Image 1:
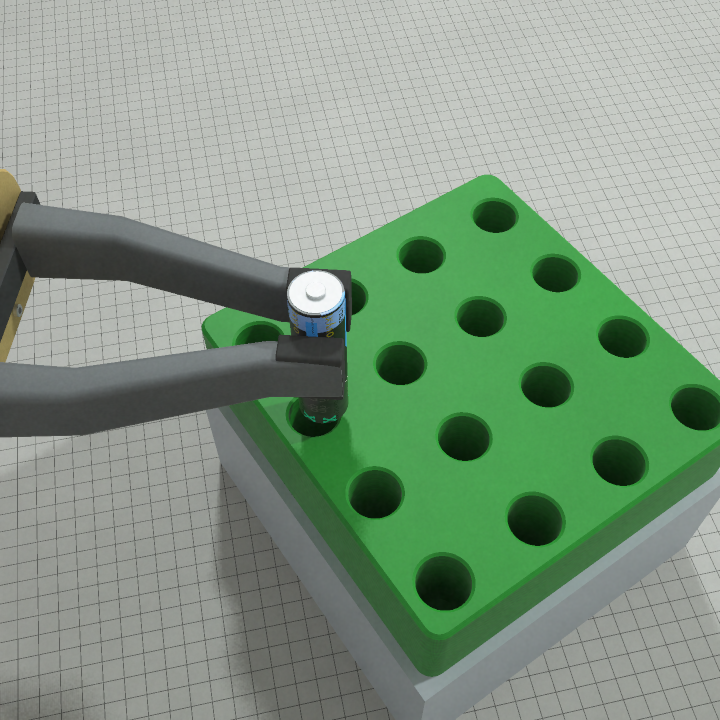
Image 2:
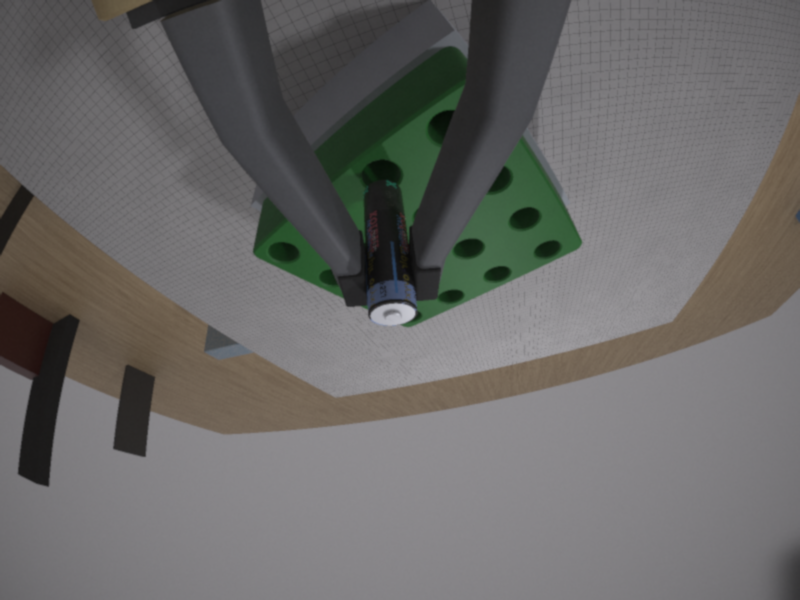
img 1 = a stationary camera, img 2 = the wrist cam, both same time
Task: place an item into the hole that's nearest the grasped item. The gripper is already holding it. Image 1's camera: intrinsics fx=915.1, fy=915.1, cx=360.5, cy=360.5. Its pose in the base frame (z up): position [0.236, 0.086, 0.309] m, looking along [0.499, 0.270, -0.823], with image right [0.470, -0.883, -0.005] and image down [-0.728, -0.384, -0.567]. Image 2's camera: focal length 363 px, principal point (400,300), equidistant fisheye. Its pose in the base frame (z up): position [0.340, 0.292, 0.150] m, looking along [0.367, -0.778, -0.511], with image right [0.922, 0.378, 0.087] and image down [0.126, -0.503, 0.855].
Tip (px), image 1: (323,402)
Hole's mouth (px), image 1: (313,413)
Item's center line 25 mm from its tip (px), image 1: (321,364)
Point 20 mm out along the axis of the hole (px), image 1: (311,384)
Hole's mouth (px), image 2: (381,176)
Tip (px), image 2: (382,194)
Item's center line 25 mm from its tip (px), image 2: (385,233)
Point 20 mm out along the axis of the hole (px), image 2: (383,204)
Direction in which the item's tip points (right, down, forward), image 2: [-0.09, -0.86, 0.51]
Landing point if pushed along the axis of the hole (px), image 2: (381,182)
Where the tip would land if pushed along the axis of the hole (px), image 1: (324,414)

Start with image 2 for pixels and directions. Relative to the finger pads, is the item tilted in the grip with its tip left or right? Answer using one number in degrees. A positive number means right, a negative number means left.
0

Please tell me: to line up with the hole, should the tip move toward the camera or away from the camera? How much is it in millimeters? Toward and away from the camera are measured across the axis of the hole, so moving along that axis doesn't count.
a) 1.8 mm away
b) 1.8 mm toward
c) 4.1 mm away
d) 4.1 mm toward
d

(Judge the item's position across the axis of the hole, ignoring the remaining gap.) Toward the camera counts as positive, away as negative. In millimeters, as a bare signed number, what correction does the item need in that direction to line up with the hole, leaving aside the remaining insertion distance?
4.1

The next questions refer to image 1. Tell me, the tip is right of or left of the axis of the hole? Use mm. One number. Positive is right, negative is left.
4.1

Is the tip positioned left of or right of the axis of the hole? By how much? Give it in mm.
Right, 4.1 mm
